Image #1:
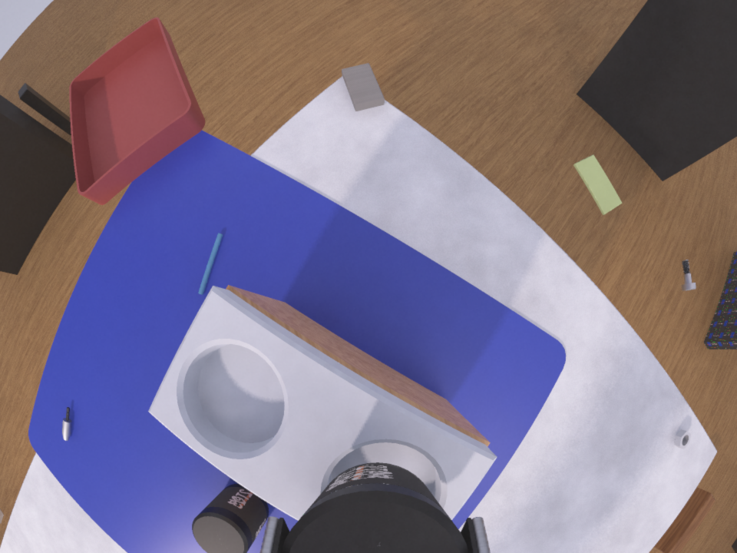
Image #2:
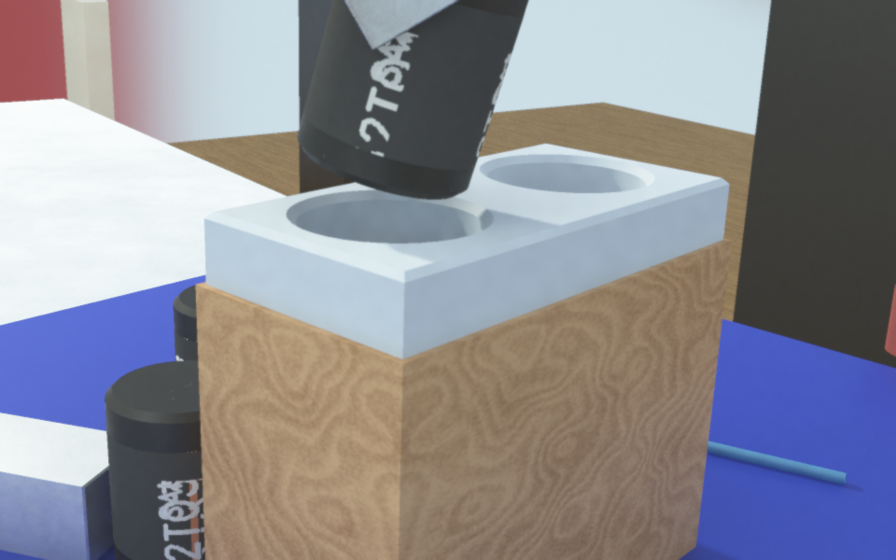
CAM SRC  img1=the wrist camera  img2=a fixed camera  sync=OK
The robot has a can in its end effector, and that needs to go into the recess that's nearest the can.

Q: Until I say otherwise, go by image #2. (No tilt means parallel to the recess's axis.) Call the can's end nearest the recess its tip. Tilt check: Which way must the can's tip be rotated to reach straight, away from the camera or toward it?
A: The tip must be rotated 3° toward the camera.
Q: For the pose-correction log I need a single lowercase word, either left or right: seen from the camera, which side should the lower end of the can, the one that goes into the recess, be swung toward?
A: right
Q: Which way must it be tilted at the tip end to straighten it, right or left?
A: right
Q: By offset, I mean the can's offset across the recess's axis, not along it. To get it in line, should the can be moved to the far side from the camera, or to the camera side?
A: To the camera side, 3.4 mm.
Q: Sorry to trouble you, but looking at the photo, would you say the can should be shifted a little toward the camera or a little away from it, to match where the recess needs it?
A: toward
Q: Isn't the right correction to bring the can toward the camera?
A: Yes
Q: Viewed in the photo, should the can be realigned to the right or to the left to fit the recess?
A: Right
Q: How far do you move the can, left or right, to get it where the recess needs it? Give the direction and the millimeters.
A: 2.2 mm right
